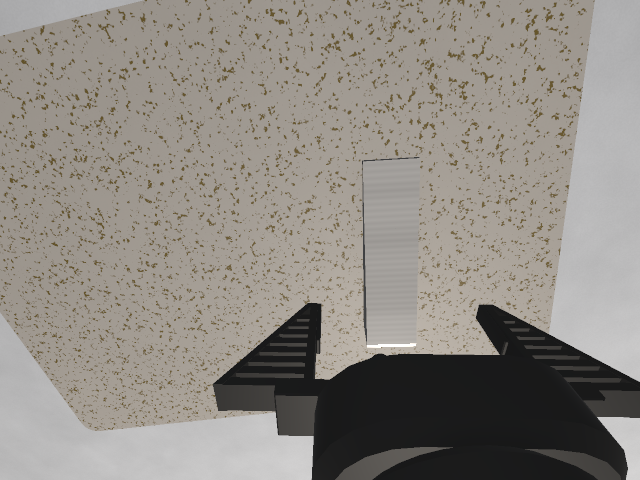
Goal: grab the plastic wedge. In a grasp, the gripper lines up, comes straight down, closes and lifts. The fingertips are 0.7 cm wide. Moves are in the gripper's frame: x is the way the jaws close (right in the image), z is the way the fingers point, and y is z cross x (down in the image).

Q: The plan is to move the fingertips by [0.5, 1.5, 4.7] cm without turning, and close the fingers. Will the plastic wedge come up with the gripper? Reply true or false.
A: true

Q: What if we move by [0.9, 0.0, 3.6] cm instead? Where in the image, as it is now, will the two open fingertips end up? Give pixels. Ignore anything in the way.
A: [339, 269] and [466, 270]

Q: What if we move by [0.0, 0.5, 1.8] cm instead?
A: [322, 295] and [459, 296]

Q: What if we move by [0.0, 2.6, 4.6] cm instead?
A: [323, 298] and [436, 299]
